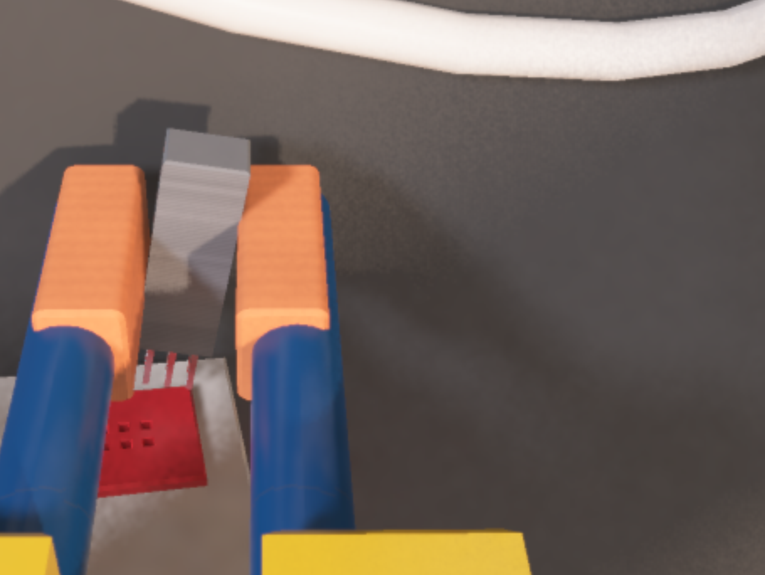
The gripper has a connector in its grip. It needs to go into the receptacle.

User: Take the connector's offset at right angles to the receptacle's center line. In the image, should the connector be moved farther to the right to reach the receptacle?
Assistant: No
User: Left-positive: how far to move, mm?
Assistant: 5.0 mm
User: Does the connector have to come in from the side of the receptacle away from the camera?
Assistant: Yes
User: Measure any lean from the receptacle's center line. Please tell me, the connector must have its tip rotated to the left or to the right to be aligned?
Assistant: To the right.
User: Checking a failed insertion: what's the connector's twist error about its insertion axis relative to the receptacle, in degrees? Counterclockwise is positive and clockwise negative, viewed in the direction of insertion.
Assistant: -10°
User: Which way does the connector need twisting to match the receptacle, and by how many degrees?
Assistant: Counterclockwise, 10°
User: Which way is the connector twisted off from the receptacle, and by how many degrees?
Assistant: Clockwise, 10°
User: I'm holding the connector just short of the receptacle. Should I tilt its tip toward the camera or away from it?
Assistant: Toward the camera.
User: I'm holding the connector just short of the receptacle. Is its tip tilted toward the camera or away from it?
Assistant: Away from the camera.
